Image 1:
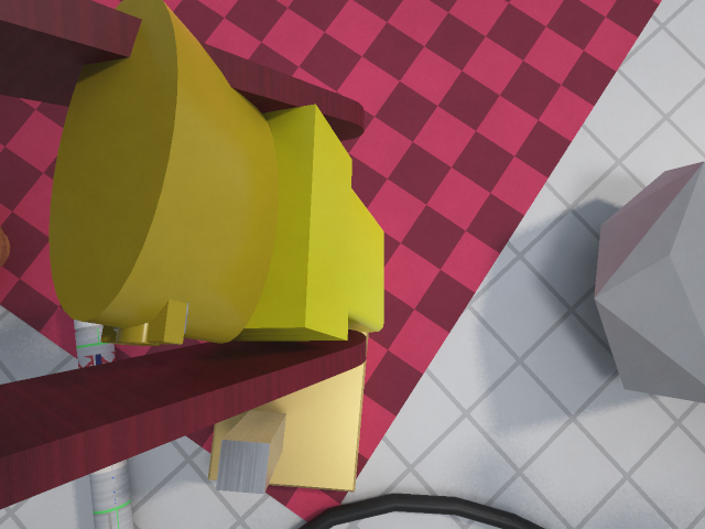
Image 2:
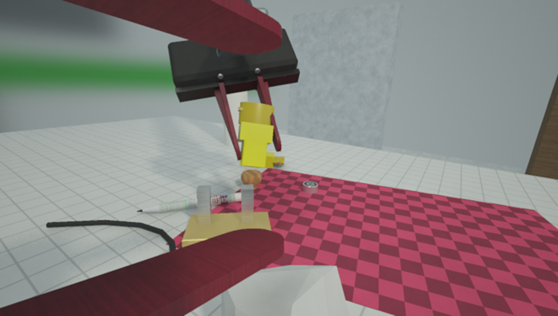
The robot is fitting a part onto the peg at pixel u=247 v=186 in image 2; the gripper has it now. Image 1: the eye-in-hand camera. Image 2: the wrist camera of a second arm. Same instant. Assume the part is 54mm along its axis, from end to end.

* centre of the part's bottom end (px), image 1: (333, 280)
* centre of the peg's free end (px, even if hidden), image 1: (262, 296)
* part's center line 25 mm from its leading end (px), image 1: (273, 242)
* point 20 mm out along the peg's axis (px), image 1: (246, 291)
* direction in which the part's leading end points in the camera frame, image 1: [0.30, 0.25, 0.92]
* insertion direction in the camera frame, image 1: [-0.03, 0.12, 0.99]
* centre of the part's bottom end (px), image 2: (251, 166)
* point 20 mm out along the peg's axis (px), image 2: (247, 166)
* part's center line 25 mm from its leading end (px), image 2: (254, 137)
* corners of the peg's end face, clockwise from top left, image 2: (241, 184), (253, 184), (253, 189), (241, 189)
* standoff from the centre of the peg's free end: 25.8 mm
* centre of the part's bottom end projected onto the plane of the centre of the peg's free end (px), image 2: (251, 194)
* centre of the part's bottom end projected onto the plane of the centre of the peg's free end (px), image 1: (334, 289)
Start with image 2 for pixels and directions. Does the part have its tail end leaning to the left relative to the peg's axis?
no
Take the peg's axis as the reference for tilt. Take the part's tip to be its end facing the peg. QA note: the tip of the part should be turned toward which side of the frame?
Right
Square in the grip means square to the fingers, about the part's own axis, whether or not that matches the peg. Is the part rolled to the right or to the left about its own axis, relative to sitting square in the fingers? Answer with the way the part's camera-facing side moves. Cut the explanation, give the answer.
right
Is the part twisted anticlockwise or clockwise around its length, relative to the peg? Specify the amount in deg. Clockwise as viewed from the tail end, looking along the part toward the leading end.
5 degrees anticlockwise
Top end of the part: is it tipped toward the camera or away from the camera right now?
away
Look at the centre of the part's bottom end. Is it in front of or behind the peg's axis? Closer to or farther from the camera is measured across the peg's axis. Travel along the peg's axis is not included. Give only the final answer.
in front
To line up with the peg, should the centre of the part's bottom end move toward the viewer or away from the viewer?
away
